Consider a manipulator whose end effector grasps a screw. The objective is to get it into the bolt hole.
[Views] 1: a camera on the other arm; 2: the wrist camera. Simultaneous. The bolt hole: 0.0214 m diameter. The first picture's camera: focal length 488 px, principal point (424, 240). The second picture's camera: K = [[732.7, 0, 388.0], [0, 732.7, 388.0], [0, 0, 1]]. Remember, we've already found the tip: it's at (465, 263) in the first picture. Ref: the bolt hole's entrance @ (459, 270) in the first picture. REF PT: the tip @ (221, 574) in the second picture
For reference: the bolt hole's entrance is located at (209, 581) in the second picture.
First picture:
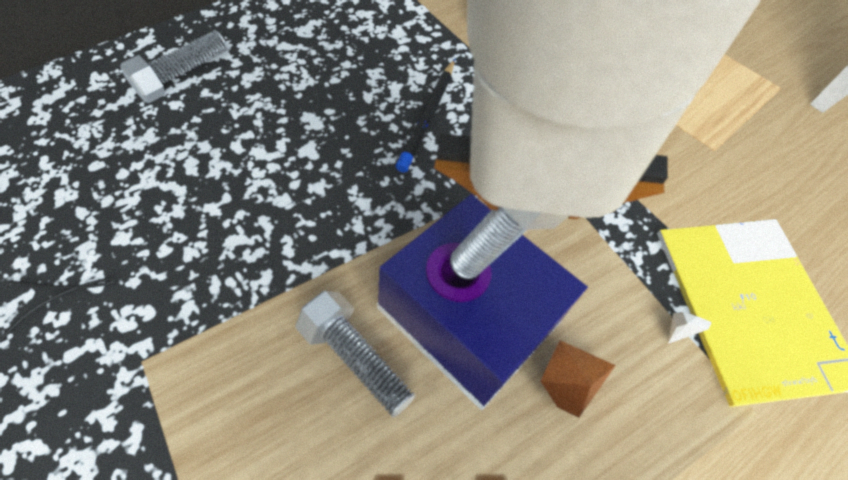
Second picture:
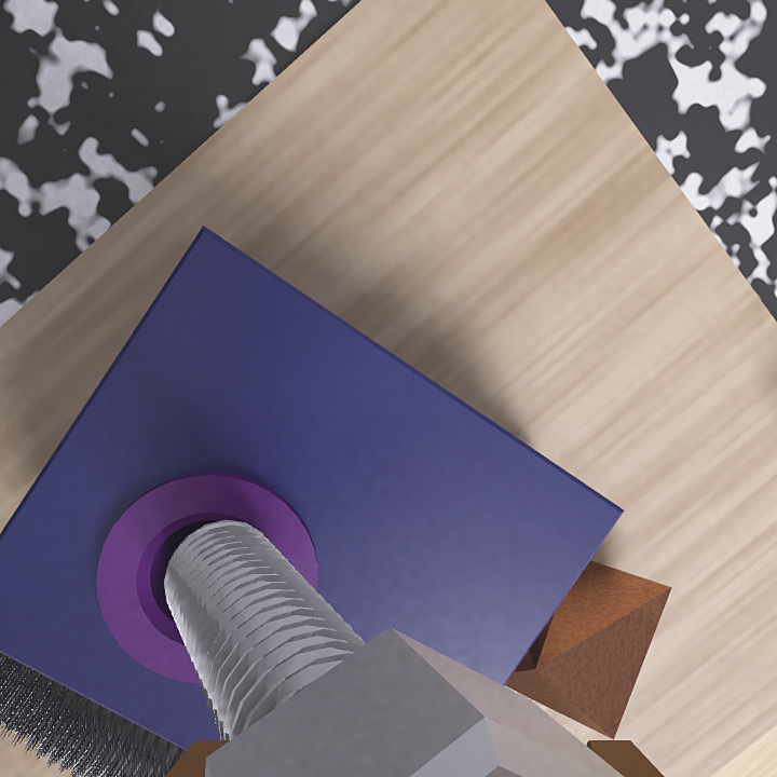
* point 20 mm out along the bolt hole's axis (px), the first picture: (464, 252)
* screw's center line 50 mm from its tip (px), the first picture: (508, 220)
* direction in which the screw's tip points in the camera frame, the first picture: [-0.38, 0.48, 0.79]
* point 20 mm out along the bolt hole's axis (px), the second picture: (195, 631)
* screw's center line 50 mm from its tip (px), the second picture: (313, 719)
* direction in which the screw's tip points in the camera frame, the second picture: [-0.41, -0.09, 0.91]
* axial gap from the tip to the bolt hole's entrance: 4 mm
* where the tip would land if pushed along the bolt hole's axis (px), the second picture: (224, 566)
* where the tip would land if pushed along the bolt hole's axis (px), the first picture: (463, 267)
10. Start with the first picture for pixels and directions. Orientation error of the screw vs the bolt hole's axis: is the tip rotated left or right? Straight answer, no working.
left
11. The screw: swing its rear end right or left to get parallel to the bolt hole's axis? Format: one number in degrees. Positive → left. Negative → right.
17
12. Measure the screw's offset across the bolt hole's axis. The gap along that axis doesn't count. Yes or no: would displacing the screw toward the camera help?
Yes
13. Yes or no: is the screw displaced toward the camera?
No
